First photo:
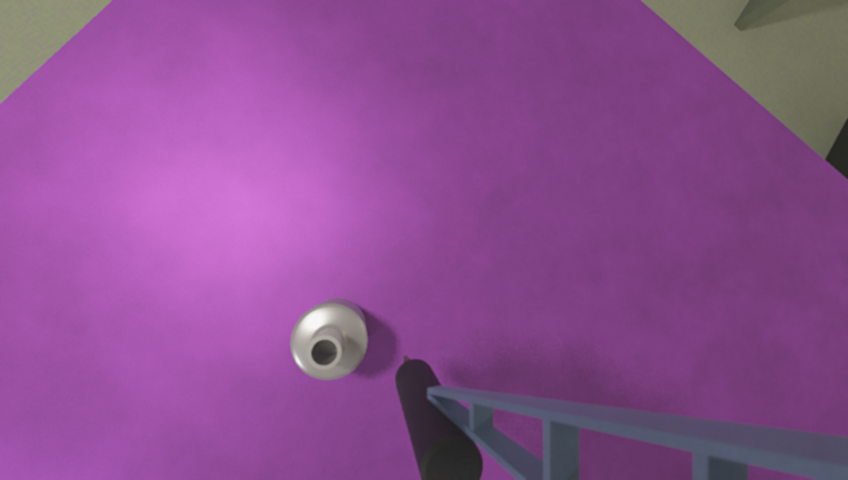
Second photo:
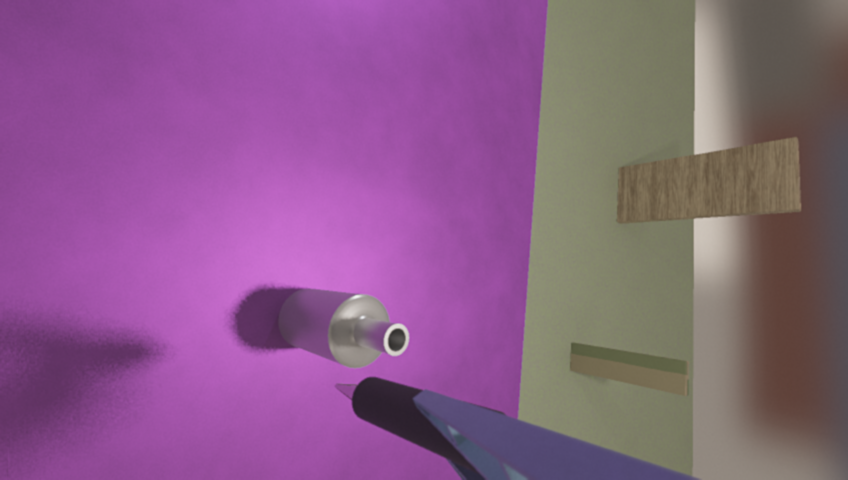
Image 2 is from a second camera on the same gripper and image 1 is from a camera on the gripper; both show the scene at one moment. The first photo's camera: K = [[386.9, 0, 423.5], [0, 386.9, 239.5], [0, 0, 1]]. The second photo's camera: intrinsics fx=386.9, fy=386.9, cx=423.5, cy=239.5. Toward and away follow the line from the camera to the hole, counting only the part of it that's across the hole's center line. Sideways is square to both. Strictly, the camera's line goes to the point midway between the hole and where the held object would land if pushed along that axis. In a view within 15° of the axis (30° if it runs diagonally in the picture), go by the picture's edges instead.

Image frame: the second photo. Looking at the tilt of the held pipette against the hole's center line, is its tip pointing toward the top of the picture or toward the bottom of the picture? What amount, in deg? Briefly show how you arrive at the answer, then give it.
Tip at (336, 385)
50 mm back along its center line: (414, 414)
If it were straight, that would be at (422, 426)
The difference has a component of 10.2 px toward the top of the picture
At about 3.75 px/mm, that's 10.2 / 3.75 = 2.7 mm
Its rear end leans asin(2.7 / 50) = 3° that way, so its tip points toward the bottom of the picture
Answer: down, 3°
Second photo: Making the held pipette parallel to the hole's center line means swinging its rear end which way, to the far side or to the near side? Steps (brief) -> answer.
Tip at (336, 385)
50 mm back along its center line: (414, 414)
If it were straight, that would be at (422, 426)
The difference has a component of 10.2 px to the near side
At about 2.43 px/mm, that's 10.2 / 2.43 = 4.2 mm
Its rear end leans asin(4.2 / 50) = 5° that way, so its tip points to the far side
Answer: far side
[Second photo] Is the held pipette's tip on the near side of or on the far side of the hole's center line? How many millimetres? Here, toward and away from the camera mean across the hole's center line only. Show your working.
Tip at (336, 385), hole at (396, 339)
Gap along the axis ≈ 1.5 mm
Pushed straight in, it lands at (334, 384)
Its miss has a component of 43.5 px to the near side
Scale that way ≈ 1.92 px/mm
Offset = 43.5 / 1.92 = 22.7 mm
Answer: near side, 22.7 mm
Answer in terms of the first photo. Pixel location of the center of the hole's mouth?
(324, 352)
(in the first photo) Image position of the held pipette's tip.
(405, 357)
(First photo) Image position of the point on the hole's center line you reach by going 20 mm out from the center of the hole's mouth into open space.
(319, 362)
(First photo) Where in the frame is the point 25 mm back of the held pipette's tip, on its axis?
(414, 378)
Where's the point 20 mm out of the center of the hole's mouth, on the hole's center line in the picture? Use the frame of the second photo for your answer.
(427, 347)
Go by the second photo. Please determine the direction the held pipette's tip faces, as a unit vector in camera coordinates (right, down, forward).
[-0.63, 0.13, 0.77]
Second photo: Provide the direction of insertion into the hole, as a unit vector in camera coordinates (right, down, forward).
[-0.67, 0.04, 0.74]
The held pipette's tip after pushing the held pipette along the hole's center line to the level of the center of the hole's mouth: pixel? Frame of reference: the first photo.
(405, 356)
